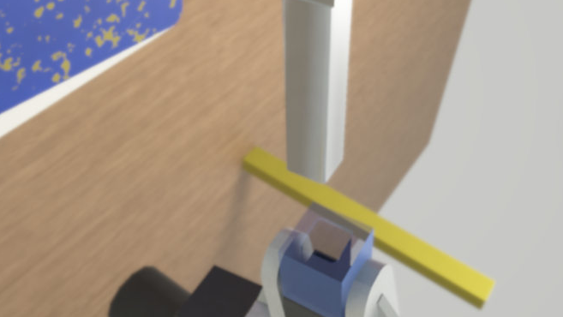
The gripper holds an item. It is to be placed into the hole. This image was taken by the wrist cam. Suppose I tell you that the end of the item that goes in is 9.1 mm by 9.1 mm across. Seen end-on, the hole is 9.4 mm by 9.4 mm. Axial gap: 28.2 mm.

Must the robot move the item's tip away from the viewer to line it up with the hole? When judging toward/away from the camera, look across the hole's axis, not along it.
yes
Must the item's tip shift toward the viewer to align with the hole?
no
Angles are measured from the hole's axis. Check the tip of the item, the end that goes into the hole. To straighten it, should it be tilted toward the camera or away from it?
Away from it
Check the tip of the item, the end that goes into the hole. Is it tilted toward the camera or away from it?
Toward the camera
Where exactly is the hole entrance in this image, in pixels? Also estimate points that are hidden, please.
(326, 239)
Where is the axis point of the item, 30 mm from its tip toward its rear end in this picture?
(316, 39)
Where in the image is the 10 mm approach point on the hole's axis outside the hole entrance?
(326, 213)
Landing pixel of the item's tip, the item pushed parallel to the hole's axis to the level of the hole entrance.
(317, 243)
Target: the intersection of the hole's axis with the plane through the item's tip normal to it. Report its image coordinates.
(325, 159)
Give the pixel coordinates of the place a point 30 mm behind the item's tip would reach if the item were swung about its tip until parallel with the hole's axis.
(310, 45)
